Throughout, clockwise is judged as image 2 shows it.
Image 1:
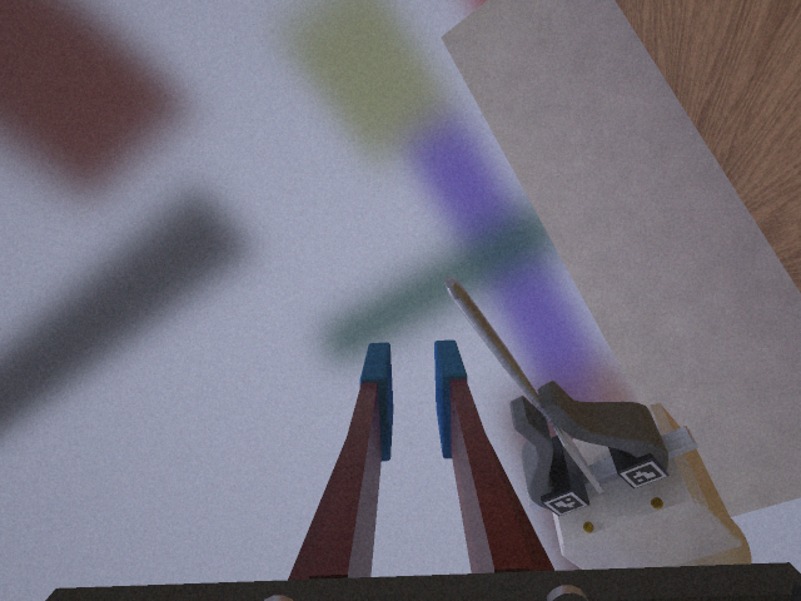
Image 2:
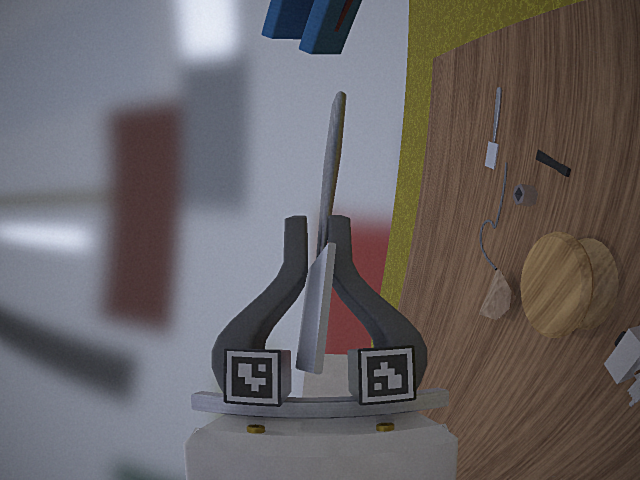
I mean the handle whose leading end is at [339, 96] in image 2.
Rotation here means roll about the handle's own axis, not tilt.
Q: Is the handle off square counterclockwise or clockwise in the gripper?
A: Clockwise
